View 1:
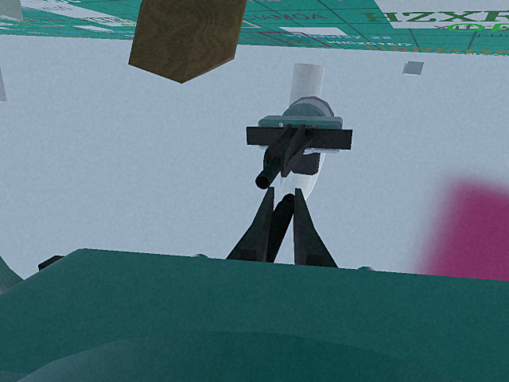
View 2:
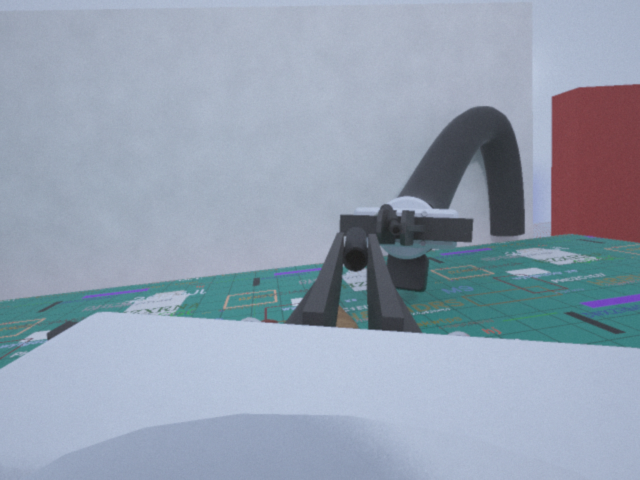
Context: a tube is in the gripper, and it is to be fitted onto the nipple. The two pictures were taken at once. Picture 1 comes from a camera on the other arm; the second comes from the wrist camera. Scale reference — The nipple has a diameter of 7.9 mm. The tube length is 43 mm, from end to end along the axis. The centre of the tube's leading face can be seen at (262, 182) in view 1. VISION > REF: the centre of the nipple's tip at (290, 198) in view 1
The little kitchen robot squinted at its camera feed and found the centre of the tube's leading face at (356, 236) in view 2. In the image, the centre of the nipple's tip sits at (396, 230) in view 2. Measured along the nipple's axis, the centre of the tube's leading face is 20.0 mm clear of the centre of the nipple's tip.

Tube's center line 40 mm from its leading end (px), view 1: (277, 163)
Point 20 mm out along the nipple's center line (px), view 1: (296, 185)
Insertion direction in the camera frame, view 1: [-0.30, 0.38, -0.87]
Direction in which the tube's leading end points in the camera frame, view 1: [-0.30, 0.38, -0.87]
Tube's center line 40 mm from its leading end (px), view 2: (355, 257)
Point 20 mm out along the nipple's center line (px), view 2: (399, 237)
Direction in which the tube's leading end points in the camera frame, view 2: [0.11, -0.22, 0.97]
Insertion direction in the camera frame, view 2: [0.11, -0.22, 0.97]
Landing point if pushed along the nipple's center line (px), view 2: (356, 229)
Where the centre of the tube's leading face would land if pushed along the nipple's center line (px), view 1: (253, 194)

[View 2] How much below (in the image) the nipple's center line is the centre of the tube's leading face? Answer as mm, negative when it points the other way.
-0.2

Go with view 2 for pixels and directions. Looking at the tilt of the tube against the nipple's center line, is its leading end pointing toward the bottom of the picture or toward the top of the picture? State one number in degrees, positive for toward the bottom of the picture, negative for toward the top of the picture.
0.0
